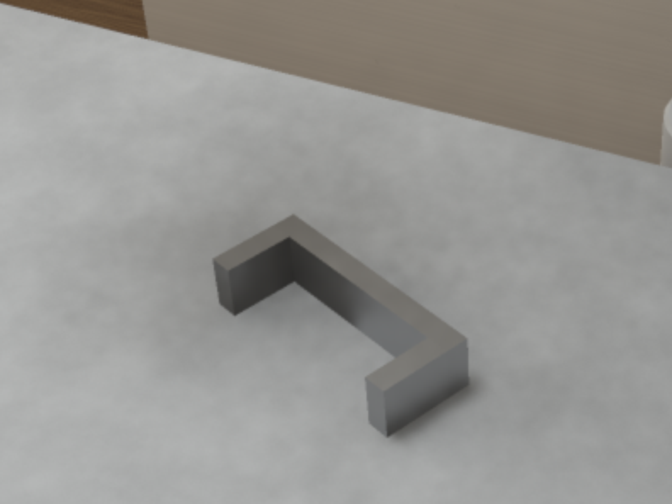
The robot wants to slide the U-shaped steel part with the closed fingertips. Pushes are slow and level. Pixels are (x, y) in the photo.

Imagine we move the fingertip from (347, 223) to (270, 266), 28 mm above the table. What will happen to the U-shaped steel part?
It slides, and turns counterclockwise by about 20° (seen from above).
